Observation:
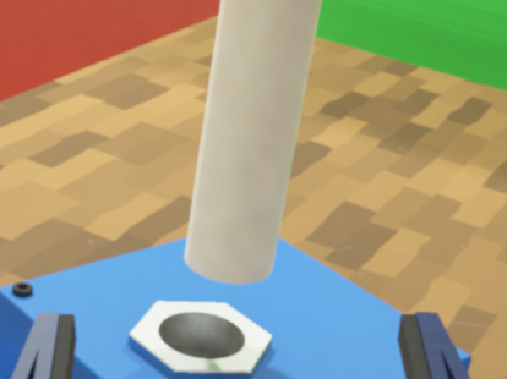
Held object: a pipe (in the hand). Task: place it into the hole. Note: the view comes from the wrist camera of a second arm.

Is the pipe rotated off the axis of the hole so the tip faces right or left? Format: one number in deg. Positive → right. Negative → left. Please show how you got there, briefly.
Tip at x=228, y=262
50 mm back along its center line: x=257, y=84
If it were straight, that would be at x=257, y=84
The difference has a component of 0.0 px left
At about 4.07 px/mm, that's 0.0 / 4.07 = 0.0 mm
Its back end leans asin(0.0 / 50) = 0° that way
So: 0
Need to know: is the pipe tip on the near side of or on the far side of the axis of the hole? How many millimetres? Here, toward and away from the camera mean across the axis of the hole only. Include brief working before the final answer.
Tip at x=228, y=262, hole at x=201, y=334
Gap along the axis ≈ 21.7 mm
Pushed straight in, it lands at x=217, y=331
Its miss has a component of 5.9 px to the far side
Scale that way ≈ 1.91 px/mm
Offset = 5.9 / 1.91 = 3.1 mm
So: Far side, 3.1 mm
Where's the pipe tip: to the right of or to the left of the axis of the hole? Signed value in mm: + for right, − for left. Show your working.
Tip at x=228, y=262, hole at x=201, y=334
Gap along the axis ≈ 21.7 mm
Pushed straight in, it lands at x=217, y=331
Its miss has a component of 14.6 px right
Scale that way ≈ 3.67 px/mm
Offset = 14.6 / 3.67 = 4.0 mm
So: 4.0
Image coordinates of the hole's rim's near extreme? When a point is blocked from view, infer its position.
x=197, y=358
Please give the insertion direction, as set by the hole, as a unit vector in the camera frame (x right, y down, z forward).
[-0.13, 0.88, 0.45]
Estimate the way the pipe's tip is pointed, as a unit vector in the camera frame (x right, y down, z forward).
[-0.13, 0.88, 0.45]
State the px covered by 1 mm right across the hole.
3.7
